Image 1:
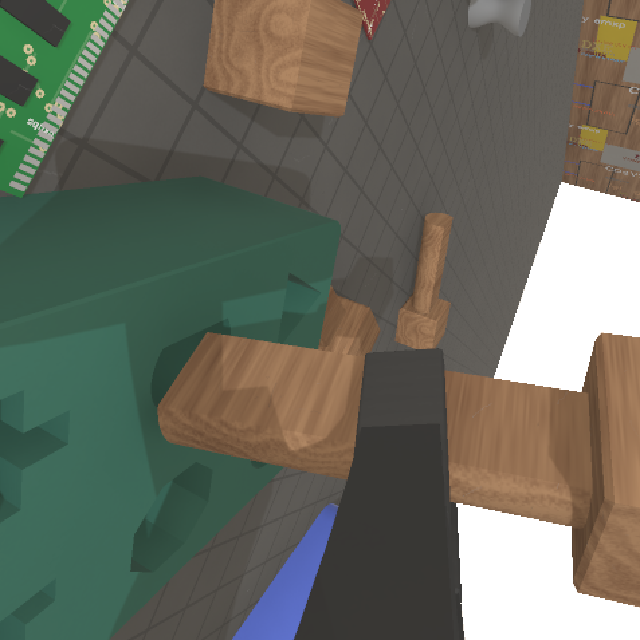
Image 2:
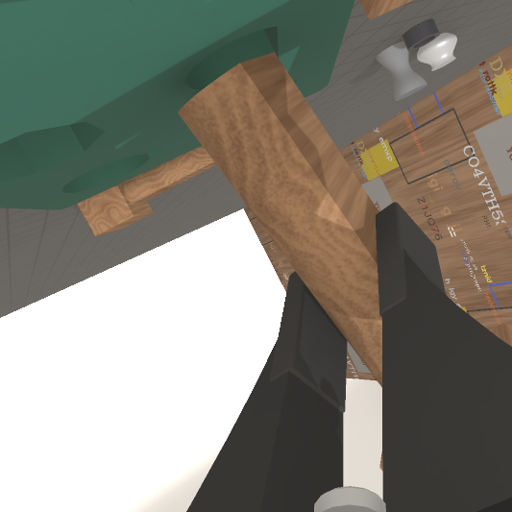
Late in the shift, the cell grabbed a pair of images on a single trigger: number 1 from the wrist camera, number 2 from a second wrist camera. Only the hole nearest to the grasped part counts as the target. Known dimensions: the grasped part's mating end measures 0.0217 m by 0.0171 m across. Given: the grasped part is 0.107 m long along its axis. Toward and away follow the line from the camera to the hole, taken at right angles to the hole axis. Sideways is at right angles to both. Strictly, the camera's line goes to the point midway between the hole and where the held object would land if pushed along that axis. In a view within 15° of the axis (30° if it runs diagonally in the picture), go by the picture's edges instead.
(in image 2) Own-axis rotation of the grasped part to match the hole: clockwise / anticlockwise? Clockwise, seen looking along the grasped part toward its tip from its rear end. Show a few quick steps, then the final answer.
Across its tip, its midline runs from [195, 104] to [269, 49]
Matched to the hole, that would run from [190, 105] to [272, 49]
So it's rolled about 25° anticlockwise
Final answer: Clockwise
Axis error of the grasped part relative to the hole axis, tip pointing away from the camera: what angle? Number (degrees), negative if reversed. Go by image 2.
-10
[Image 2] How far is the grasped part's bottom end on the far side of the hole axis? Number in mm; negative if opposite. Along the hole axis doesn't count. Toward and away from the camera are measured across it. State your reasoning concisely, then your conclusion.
Image 2: tip at [231, 77], hole at [244, 59]
Image 1: tip at [193, 386], hole at [194, 360]
Let g be the gap along the axis, d the offset away from image 2's camera, and s the offset to the right in image 2
s ≈ -3.5 mm
In image 2 it looks 1.7 mm out along the axis: 0.96 g + 0.28 d = 1.7
In image 1 it looks 4.5 mm across the axis (down is positive): -0.64 d - 0.77 s = 4.5
Solving: g = 2.6 mm, d = -2.8 mm
Final answer: -2.8
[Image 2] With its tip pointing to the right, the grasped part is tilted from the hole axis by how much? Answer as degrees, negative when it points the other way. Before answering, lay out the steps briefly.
Tip at [231, 77]
30 mm back along its center line: [329, 219]
If it were straight, that would be at [309, 235]
The difference has a component of 24.8 px to the right
At about 5.46 px/mm, that's 24.8 / 5.46 = 4.5 mm
Its rear end leans asin(4.5 / 30) = 9° that way, so its tip points to the left
Final answer: -9
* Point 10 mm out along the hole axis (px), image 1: [234, 379]
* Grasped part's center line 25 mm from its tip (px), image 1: [311, 408]
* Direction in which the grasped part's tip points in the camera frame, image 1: [-0.97, -0.11, 0.21]
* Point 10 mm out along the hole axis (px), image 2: [270, 112]
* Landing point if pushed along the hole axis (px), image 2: [224, 63]
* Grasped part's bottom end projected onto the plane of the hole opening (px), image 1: [182, 381]
